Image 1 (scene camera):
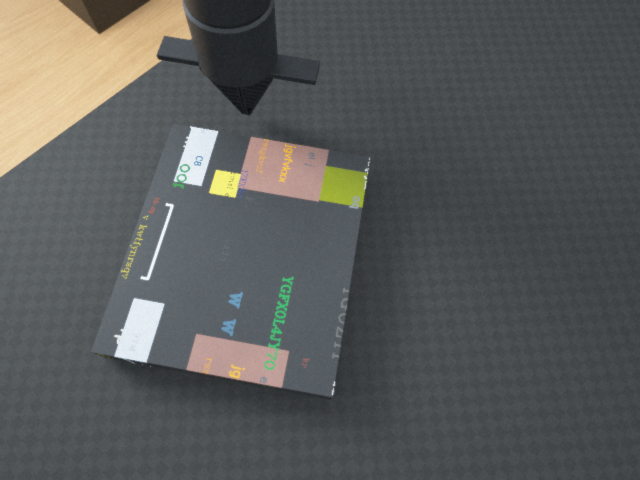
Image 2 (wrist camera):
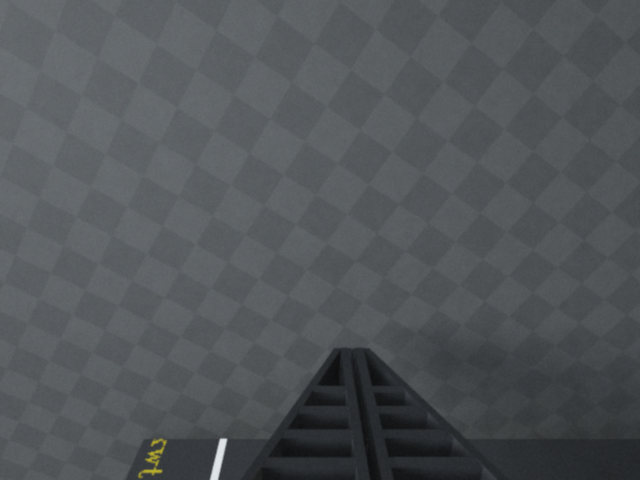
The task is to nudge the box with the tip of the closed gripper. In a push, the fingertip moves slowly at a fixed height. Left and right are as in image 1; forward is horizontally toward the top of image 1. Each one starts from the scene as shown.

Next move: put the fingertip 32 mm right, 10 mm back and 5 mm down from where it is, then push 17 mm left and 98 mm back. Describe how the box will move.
It slides along with almost no turn.

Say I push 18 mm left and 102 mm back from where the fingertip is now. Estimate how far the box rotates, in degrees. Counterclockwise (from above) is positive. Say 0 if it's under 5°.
8

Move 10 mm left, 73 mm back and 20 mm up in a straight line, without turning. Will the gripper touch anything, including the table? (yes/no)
yes

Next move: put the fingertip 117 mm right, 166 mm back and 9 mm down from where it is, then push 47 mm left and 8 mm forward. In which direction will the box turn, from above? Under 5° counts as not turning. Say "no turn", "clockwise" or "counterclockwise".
no turn

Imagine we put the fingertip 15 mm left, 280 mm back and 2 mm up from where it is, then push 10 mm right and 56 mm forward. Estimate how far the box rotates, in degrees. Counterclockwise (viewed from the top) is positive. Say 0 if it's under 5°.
0

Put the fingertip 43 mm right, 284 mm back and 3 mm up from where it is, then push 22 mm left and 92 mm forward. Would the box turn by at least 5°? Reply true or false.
false

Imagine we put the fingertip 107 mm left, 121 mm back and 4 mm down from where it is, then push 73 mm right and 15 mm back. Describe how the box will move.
It slides along with almost no turn.

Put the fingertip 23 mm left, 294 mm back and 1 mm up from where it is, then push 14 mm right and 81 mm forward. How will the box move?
It slides along with almost no turn.

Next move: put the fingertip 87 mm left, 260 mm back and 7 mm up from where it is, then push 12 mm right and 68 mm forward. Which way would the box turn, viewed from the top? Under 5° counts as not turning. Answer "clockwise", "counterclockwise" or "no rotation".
clockwise

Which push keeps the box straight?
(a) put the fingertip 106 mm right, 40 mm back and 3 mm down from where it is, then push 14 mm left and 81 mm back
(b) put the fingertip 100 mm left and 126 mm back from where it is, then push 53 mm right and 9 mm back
(b)
